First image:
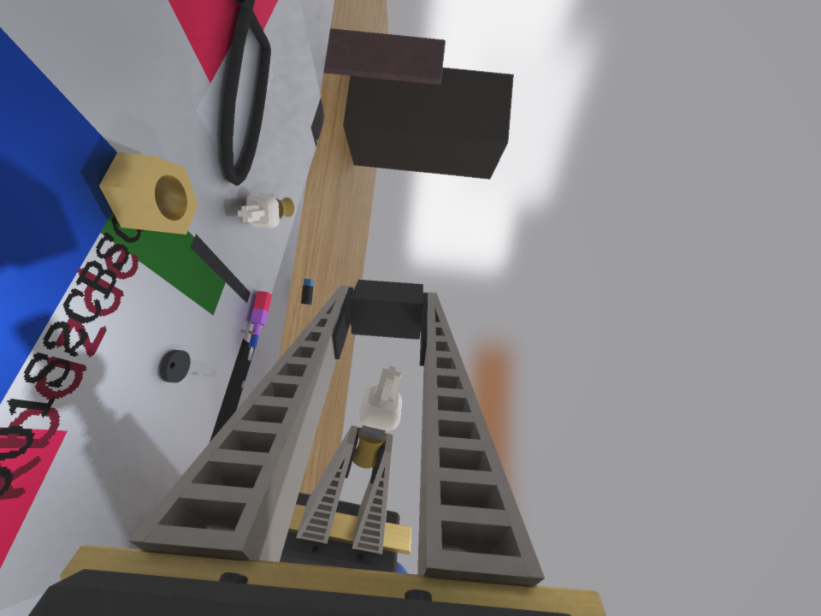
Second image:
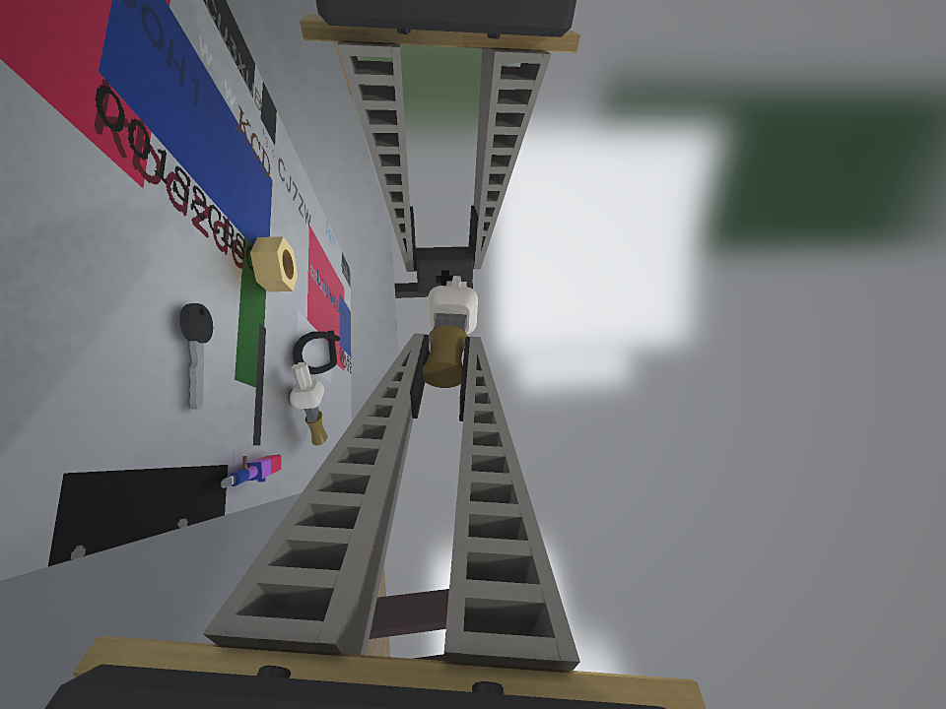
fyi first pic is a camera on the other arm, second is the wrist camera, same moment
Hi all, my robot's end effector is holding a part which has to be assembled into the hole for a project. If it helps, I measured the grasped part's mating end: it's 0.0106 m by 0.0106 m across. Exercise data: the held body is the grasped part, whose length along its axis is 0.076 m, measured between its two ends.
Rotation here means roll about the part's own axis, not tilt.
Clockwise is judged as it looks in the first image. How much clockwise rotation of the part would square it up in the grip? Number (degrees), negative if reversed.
0.0
